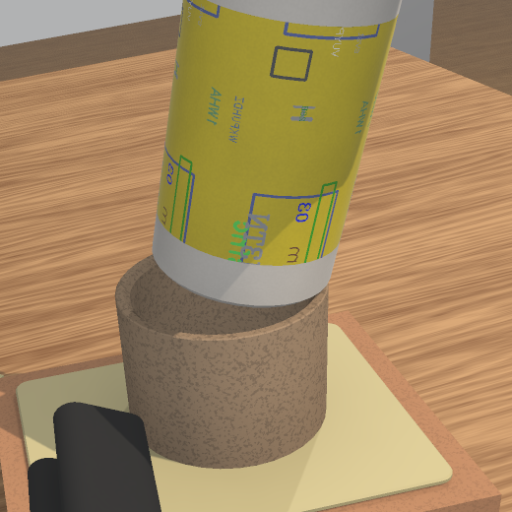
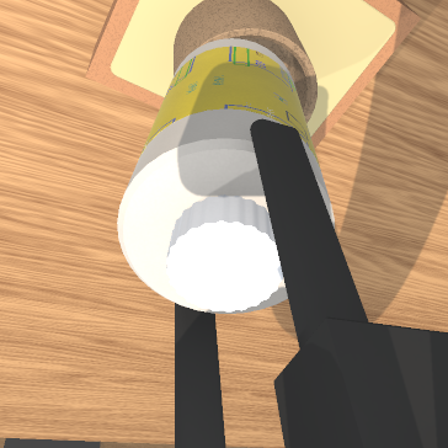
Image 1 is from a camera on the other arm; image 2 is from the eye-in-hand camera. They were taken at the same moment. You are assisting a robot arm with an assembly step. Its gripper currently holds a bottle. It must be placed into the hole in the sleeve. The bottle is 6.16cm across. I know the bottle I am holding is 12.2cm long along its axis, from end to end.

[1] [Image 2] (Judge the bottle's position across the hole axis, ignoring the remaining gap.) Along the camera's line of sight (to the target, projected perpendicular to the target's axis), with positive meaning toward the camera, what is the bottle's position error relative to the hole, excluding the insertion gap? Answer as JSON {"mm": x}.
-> {"mm": 4.2}

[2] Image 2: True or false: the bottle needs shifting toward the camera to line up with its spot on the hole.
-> False

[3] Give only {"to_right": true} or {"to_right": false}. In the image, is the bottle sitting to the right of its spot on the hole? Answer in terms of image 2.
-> {"to_right": false}

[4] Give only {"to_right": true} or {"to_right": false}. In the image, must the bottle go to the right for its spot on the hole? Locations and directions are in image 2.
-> {"to_right": true}

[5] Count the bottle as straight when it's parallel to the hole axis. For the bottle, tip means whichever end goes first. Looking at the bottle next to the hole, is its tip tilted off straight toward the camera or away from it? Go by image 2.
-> Its tip is tilted off away from the camera.

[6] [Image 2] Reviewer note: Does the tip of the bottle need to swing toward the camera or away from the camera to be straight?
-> The tip needs to swing 11° toward the camera.
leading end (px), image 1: (240, 262)
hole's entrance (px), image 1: (220, 284)
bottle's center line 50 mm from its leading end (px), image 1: (267, 122)
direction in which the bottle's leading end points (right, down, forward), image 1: [-0.10, 0.80, 0.59]
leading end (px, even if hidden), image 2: (233, 102)
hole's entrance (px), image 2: (246, 100)
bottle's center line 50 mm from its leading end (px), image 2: (231, 146)
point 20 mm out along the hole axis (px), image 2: (252, 121)
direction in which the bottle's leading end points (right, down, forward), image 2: [-0.02, -0.52, 0.85]
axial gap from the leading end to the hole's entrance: 6.0 mm
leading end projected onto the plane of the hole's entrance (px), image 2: (232, 95)
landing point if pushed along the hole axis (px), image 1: (241, 278)

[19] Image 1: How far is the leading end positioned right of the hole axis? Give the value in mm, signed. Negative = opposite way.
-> 7.2

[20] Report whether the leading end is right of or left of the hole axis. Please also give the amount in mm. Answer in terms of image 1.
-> right, 7.2 mm
